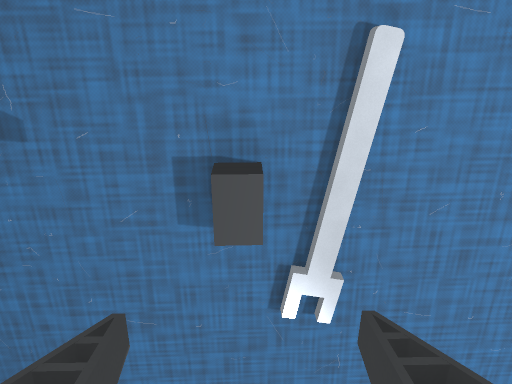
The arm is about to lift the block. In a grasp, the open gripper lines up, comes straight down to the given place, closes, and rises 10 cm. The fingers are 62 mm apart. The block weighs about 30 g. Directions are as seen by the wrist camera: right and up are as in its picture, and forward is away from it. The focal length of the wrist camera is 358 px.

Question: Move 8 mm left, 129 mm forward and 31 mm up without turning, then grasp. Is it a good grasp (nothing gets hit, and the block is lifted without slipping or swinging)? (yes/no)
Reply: yes
